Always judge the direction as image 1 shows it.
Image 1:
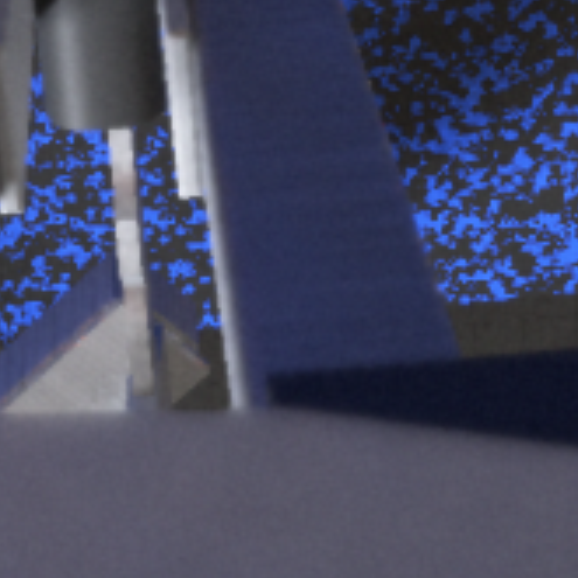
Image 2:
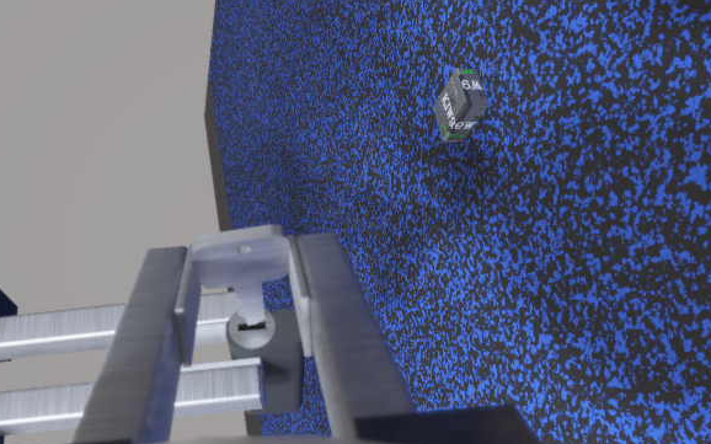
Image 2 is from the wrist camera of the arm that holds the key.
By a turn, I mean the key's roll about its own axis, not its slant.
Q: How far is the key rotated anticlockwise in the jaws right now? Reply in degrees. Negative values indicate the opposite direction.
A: -4

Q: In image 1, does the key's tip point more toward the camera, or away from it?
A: toward

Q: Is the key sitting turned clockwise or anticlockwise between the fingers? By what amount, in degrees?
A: clockwise, 4°
